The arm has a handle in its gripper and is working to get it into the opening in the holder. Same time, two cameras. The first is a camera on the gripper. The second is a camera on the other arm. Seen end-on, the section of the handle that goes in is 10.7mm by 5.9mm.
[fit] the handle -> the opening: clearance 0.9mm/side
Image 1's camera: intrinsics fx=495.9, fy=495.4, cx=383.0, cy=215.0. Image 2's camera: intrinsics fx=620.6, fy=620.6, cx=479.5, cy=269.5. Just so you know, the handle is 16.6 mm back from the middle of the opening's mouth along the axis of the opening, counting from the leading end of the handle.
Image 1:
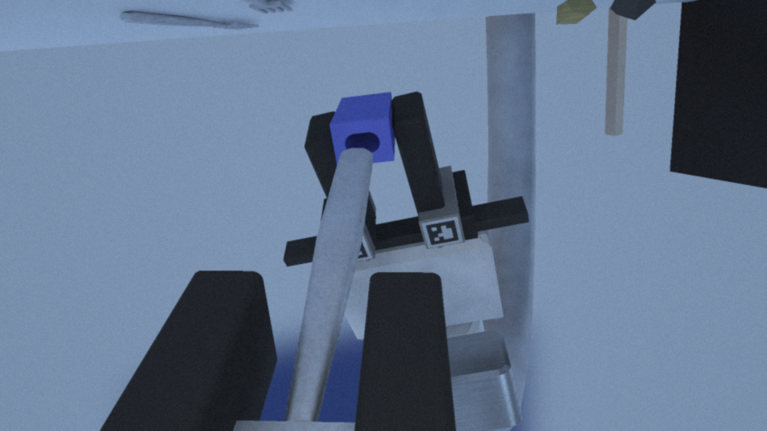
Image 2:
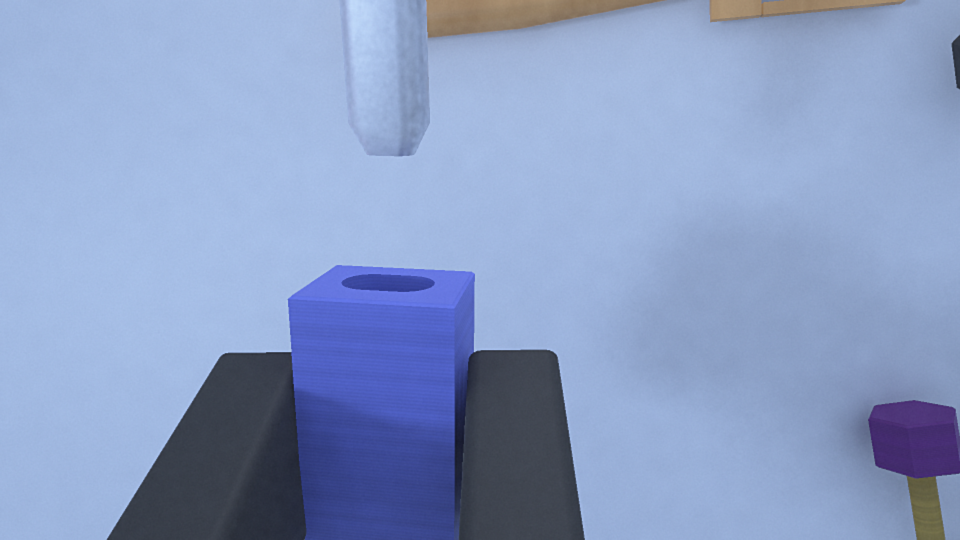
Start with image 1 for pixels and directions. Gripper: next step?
Tilt the handle's rear end 3 degrees toward the camera, pivoting on its leading end. Turn it 6 degrees counterclockwise, as seen from its rear end. Shift the handle 1 mm right and 2 mm away from the camera. Then push it straight in.

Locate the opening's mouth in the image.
[362, 143]

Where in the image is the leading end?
[357, 153]

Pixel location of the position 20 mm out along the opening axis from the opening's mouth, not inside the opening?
[357, 163]

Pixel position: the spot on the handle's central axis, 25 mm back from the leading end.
[350, 188]

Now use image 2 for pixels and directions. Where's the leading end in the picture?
[390, 154]

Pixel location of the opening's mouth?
[388, 282]

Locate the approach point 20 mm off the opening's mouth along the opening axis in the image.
[384, 127]

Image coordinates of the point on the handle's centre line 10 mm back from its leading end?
[386, 72]

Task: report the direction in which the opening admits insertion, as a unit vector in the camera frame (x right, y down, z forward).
[-0.01, 0.97, 0.26]

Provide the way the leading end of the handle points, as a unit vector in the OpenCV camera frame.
[0.01, 0.95, 0.31]

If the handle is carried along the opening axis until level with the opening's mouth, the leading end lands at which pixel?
[393, 277]

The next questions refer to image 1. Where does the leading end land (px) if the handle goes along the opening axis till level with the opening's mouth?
[361, 136]

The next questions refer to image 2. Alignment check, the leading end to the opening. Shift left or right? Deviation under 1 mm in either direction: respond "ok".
ok

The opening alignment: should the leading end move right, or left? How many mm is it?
1 mm left

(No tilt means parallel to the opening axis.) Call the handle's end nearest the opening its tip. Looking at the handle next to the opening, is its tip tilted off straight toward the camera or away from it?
Its tip is tilted off away from the camera.

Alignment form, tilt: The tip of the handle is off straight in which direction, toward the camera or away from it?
The tip is off straight by 3° away from the camera.

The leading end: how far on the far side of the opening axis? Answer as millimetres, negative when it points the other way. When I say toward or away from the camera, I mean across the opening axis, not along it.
2
